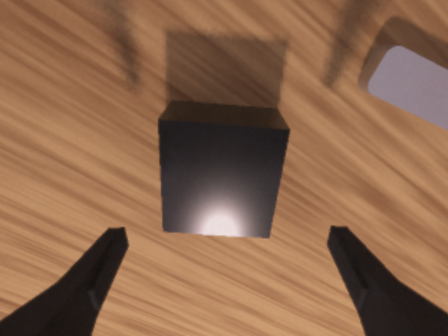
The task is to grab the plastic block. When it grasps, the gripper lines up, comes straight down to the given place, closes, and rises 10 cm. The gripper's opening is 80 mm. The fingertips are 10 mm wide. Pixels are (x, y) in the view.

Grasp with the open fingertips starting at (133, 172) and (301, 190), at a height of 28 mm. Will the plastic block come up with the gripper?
Yes
